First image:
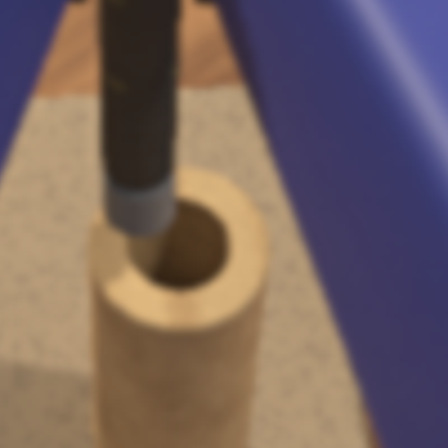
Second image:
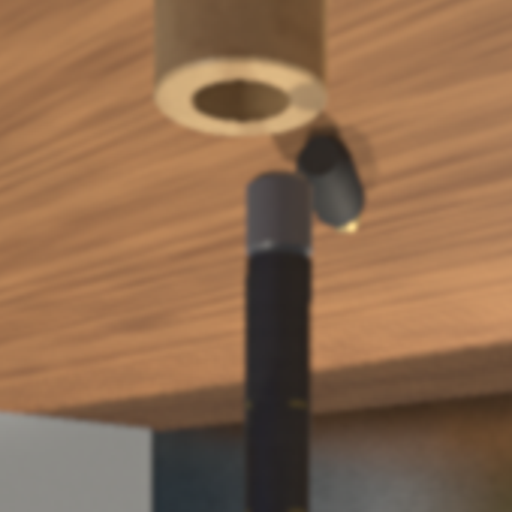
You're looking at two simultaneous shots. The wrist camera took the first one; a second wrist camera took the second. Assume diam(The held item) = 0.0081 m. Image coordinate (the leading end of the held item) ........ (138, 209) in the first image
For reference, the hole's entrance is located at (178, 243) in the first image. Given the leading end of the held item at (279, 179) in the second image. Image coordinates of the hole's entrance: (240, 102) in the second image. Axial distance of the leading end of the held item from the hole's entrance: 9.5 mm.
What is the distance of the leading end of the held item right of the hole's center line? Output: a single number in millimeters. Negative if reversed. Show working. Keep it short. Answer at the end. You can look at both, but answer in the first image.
Leading end at (138, 209), hole at (178, 243)
Gap along the axis ≈ 9.5 mm
Pushed straight in, it lands at (137, 257)
Its miss has a component of 40.8 px left
Scale that way ≈ 8.86 px/mm
Offset = 40.8 / 8.86 = 4.6 mm
=> -4.6
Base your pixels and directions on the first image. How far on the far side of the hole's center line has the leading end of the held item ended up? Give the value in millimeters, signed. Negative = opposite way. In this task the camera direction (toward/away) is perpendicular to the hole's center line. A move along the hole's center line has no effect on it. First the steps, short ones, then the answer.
The first image: leading end at (138, 209), hole at (178, 243)
The second image: leading end at (279, 179), hole at (240, 102)
Let g be the gap along the axis, d the offset away from the first image's camera, and s the offset to the right in the first image
s ≈ -4.6 mm
In the first image it looks 3.2 mm out along the axis: 0.52 g + 0.85 d + 0.02 s = 3.2
In the second image it looks 8.0 mm out along the axis: 0.92 g + 0.38 d = 8.0
Solving: g = 9.5 mm, d = -1.9 mm
=> -1.9
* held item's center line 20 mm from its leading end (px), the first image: (139, 97)
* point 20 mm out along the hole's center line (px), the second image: (240, 274)
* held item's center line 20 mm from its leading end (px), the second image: (278, 352)
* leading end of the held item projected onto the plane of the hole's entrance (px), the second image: (279, 95)
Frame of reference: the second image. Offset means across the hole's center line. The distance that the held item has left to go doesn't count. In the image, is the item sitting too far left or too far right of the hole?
Right
